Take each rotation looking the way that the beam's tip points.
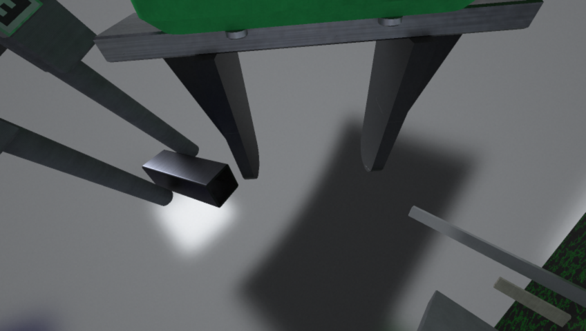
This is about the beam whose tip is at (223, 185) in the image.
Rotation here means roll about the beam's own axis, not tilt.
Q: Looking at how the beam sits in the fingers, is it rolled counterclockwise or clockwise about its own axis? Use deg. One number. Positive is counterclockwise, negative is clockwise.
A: 23.2

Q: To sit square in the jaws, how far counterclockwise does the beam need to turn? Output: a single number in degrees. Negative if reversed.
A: -23.2
